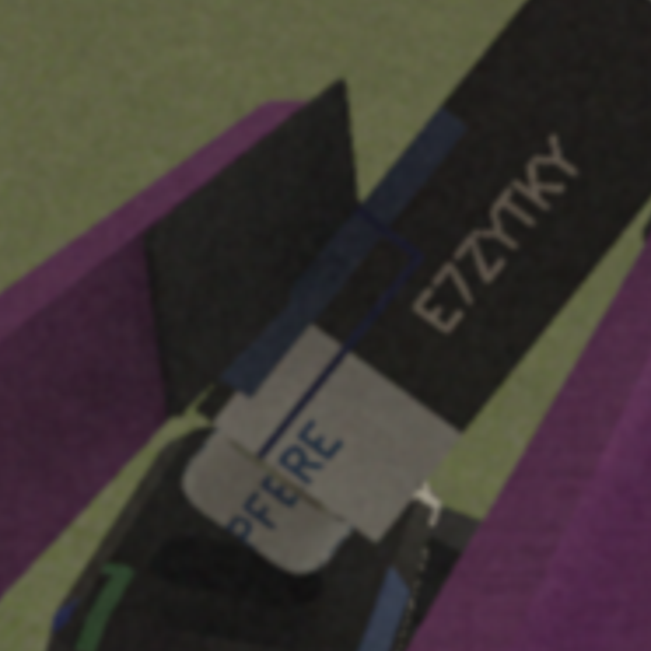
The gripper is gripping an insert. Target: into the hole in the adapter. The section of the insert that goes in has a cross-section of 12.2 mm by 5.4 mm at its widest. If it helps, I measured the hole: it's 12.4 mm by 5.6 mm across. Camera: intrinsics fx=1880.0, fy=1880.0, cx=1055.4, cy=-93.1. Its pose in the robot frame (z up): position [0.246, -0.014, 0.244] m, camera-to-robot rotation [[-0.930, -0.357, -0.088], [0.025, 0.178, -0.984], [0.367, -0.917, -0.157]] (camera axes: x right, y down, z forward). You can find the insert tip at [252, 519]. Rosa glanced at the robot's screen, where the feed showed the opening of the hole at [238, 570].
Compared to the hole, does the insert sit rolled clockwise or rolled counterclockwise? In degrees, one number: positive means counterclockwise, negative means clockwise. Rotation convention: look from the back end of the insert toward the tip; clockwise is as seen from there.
-8
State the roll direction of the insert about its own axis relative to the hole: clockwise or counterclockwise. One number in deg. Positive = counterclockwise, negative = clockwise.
-8
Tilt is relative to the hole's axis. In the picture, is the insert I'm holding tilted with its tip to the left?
Yes
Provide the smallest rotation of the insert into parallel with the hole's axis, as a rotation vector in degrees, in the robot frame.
[-1, 22, 0]
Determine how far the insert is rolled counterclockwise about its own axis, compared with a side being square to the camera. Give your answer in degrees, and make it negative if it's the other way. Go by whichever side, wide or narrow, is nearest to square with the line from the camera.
-1
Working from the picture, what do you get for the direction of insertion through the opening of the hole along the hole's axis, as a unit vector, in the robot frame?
[-0.06, -0.02, -1.00]
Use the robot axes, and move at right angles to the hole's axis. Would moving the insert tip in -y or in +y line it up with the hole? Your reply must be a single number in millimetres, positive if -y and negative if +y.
-0.1
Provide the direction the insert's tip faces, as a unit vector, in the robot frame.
[0.31, 0.00, -0.95]
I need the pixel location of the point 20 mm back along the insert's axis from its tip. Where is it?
[414, 318]
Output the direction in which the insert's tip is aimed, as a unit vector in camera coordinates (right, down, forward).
[-0.63, 0.76, 0.12]
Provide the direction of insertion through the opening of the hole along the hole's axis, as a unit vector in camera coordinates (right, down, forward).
[-0.31, 0.93, 0.19]
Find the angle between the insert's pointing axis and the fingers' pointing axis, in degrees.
93
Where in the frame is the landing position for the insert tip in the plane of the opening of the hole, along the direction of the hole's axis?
[239, 569]
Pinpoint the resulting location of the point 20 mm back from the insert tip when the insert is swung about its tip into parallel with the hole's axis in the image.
[316, 274]
